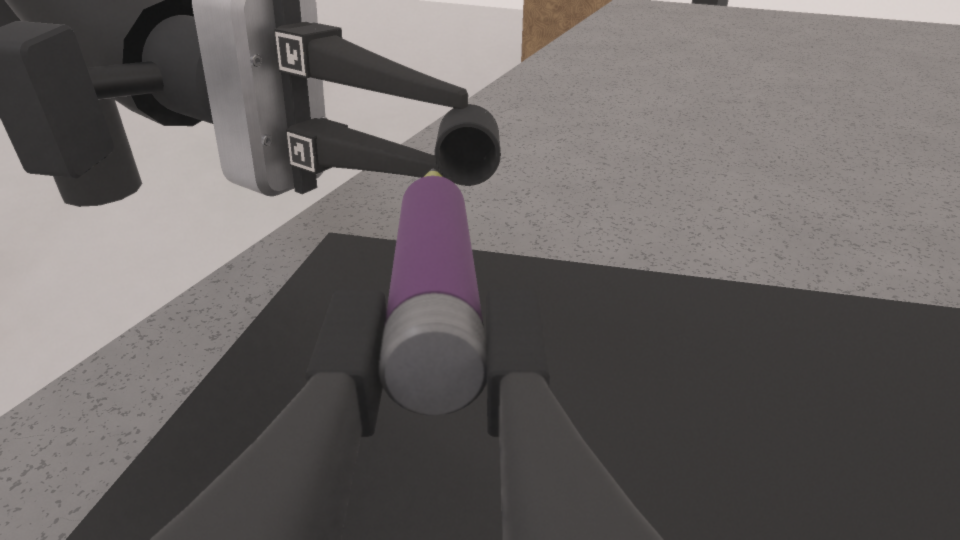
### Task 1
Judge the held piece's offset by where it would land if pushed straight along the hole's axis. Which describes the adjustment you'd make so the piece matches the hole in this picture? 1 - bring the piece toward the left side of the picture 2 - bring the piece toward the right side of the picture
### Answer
2
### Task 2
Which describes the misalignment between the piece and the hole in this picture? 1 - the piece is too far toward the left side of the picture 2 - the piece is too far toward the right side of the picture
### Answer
1
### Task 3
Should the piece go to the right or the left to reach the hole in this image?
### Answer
The right
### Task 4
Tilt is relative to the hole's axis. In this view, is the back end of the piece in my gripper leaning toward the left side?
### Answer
No
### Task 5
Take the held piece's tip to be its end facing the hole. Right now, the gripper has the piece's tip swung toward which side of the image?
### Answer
Left
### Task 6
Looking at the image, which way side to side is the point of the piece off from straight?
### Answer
Left
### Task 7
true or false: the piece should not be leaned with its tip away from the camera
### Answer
true
